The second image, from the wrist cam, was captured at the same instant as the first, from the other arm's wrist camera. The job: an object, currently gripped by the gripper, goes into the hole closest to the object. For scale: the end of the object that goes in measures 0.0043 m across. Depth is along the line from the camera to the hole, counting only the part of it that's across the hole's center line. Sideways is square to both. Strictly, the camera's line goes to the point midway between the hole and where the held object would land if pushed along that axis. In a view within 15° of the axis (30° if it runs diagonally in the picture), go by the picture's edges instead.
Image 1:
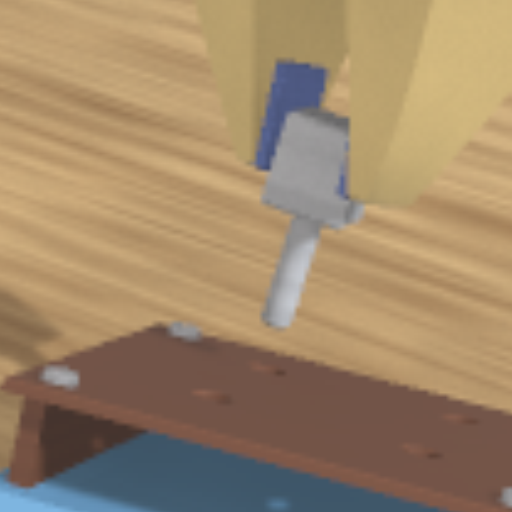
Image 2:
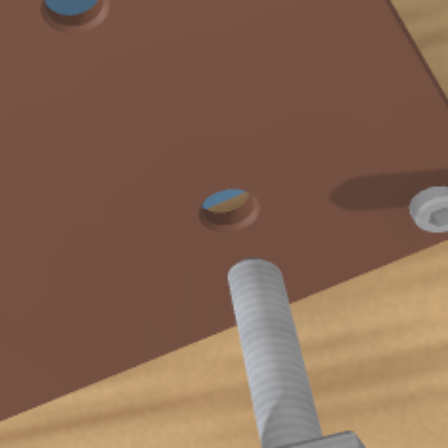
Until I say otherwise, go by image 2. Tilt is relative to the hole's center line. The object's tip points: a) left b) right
b
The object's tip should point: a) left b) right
a
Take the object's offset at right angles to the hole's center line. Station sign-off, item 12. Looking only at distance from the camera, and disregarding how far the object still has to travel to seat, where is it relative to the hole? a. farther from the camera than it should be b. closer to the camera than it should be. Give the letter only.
b
